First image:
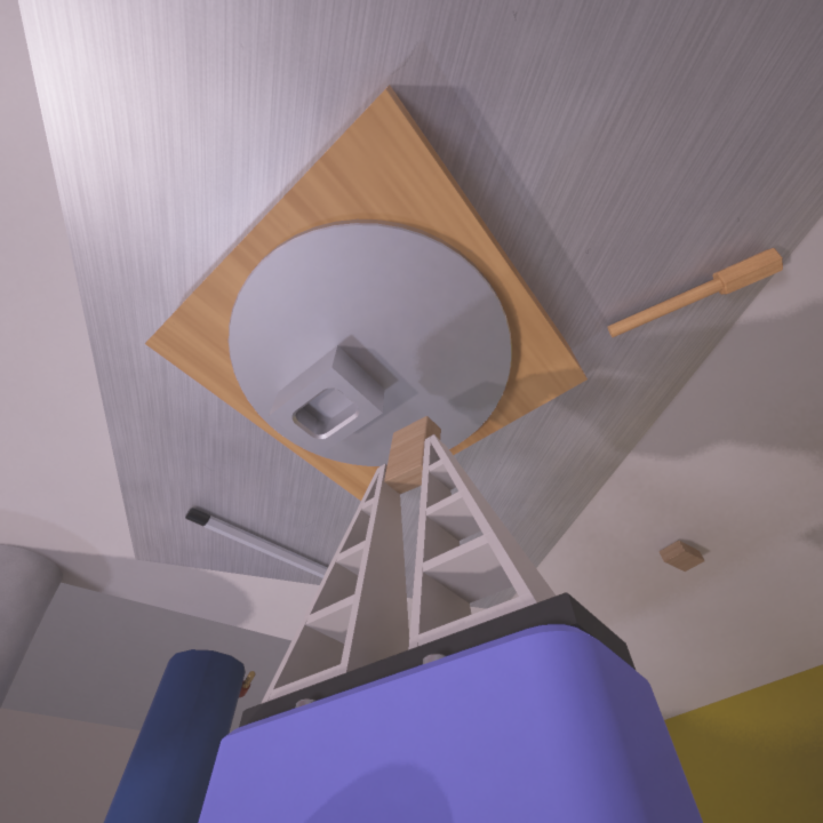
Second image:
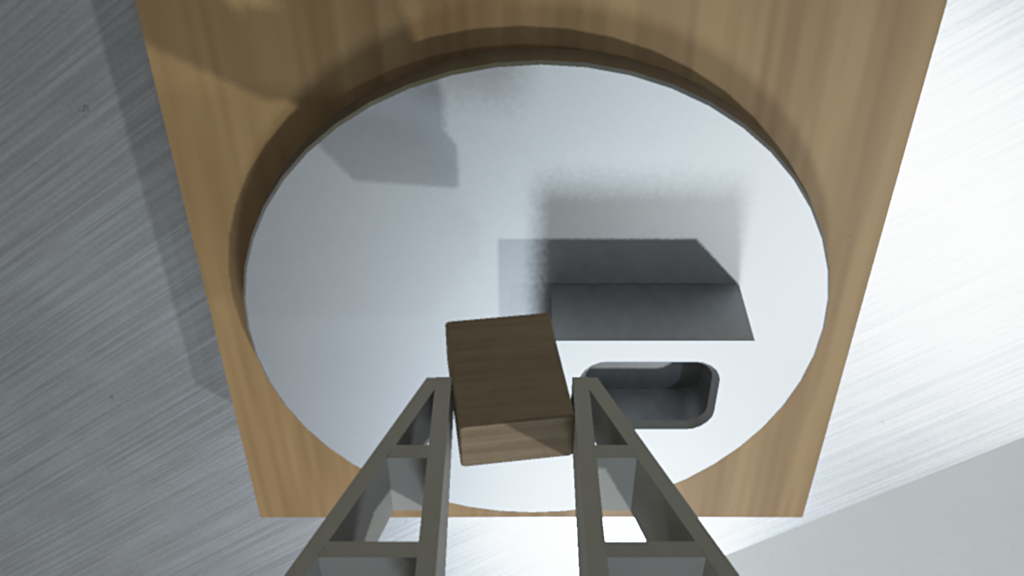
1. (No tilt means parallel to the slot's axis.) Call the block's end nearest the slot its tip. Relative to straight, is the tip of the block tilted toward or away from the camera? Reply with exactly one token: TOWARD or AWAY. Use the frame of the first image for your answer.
TOWARD

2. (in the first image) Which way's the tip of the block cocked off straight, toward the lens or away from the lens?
Toward

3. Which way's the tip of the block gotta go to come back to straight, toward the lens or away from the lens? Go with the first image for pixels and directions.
Away

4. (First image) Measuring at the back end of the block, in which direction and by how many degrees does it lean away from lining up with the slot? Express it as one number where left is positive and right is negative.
+5°

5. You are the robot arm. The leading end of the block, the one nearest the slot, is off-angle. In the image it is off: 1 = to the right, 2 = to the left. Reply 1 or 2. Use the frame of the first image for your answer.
1

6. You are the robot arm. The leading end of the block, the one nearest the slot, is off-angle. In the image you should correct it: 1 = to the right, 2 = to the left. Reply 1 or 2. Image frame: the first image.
2

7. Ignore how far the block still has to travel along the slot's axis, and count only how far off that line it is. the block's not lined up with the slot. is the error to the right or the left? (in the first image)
to the right

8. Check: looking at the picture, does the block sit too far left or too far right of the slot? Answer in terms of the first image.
Too far right
